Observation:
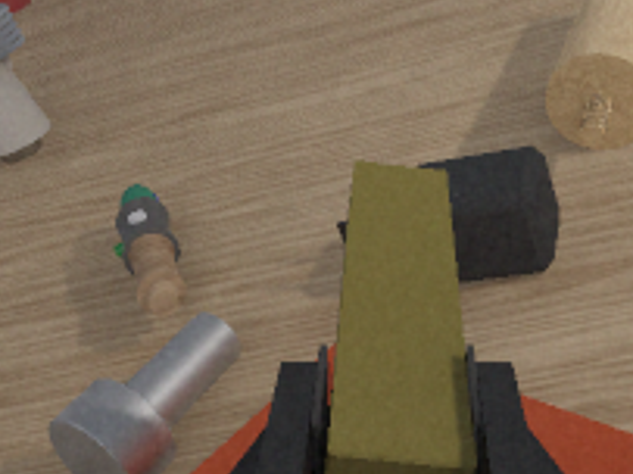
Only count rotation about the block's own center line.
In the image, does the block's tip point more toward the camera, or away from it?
away

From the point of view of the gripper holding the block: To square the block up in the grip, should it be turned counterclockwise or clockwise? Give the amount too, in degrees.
counterclockwise, 7°

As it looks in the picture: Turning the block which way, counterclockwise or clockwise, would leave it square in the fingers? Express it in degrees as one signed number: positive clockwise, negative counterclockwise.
-7
